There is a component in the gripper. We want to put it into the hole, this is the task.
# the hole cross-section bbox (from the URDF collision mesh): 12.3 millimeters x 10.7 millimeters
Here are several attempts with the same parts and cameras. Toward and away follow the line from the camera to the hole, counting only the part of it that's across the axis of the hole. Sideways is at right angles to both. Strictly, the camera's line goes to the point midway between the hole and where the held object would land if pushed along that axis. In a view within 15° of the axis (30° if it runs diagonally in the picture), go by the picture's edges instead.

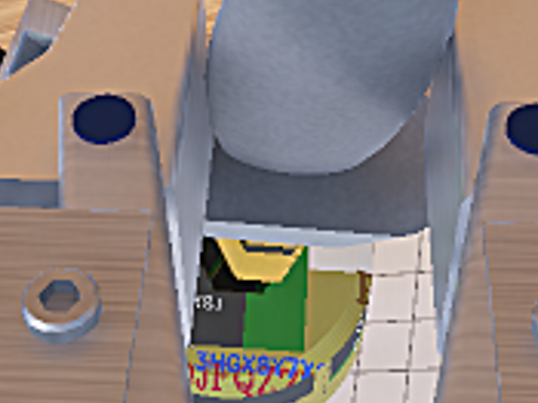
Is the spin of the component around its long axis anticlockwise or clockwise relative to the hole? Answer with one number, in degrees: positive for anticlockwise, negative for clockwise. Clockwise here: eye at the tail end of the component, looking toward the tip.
1
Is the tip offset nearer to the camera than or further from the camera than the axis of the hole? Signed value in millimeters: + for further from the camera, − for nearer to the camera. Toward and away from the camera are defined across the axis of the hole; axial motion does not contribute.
-3.5
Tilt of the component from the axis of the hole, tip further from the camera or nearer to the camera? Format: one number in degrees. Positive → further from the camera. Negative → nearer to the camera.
2
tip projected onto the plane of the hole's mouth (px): (262, 275)

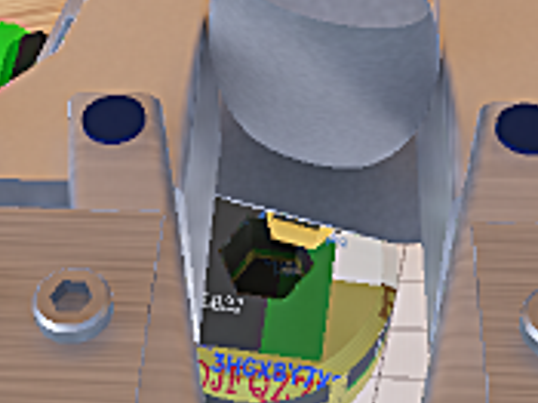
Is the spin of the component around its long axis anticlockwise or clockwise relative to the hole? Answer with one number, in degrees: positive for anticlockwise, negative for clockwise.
-7
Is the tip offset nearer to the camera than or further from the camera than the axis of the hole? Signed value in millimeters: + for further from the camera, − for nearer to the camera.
2.3
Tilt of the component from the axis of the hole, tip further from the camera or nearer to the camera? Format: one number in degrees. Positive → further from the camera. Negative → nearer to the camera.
7
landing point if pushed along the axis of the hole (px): (303, 238)

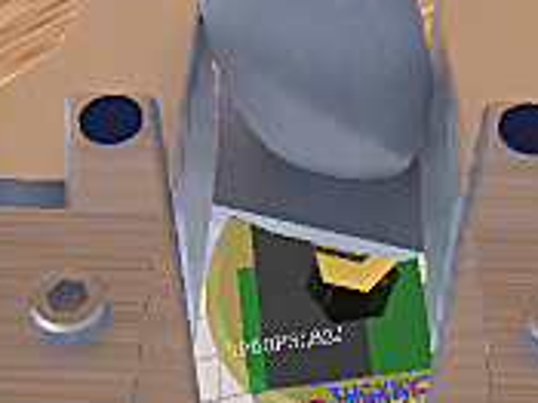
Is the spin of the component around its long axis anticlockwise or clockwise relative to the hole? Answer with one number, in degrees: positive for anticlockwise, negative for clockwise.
-22
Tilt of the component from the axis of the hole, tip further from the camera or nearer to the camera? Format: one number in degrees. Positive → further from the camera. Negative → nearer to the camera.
-1
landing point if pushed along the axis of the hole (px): (363, 277)

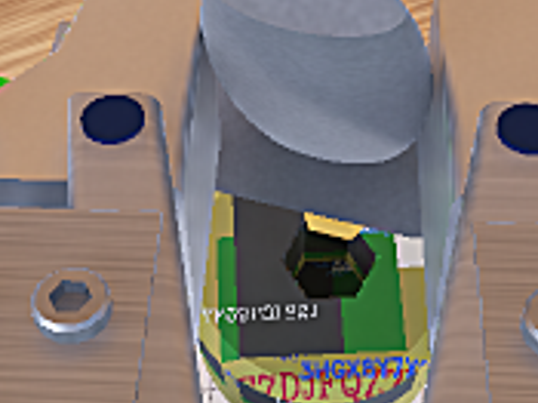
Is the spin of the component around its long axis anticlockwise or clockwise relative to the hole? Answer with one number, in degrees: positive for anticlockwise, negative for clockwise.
-18
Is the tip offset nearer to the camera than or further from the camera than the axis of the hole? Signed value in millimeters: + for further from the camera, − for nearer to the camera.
3.6
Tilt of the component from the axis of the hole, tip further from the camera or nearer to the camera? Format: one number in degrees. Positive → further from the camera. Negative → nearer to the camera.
9
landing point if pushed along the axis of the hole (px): (336, 232)

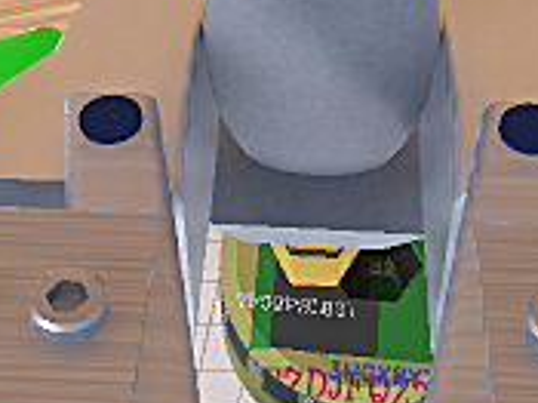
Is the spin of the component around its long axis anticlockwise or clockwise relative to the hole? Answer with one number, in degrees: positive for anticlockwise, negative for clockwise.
1
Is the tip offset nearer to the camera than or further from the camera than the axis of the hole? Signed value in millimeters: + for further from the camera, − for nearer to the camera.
-3.7
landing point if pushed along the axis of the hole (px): (311, 270)

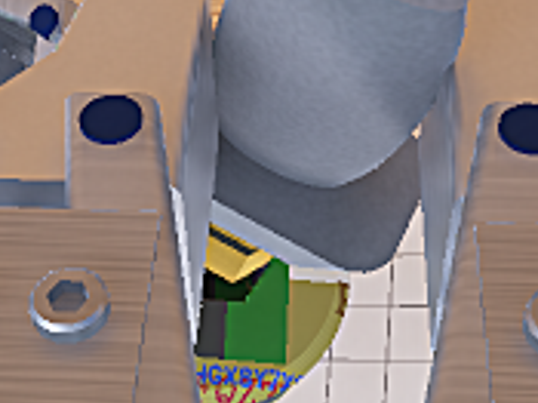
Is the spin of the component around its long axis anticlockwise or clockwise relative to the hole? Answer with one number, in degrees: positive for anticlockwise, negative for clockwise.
-24
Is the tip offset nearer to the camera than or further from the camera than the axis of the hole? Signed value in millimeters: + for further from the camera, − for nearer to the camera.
-0.1
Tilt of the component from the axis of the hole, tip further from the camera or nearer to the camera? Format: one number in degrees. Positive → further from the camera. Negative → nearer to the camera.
-3
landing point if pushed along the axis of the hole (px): (221, 259)

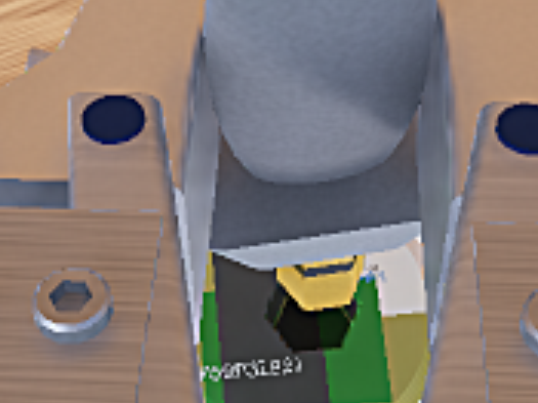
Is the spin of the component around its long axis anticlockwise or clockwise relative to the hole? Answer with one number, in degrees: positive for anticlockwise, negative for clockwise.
4
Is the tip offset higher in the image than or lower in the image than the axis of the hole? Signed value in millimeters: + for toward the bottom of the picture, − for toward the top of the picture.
-1.4
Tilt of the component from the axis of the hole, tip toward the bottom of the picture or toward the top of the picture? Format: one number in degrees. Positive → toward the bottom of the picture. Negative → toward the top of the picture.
9
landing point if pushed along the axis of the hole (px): (320, 298)

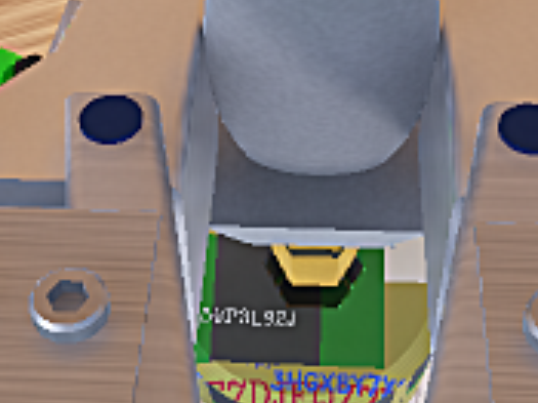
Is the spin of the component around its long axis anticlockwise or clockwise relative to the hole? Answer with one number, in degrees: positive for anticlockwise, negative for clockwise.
0
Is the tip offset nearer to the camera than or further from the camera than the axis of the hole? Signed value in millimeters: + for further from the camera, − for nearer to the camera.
0.0
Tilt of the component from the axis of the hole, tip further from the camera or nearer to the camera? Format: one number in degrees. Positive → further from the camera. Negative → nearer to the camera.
0
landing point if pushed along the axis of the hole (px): (314, 264)
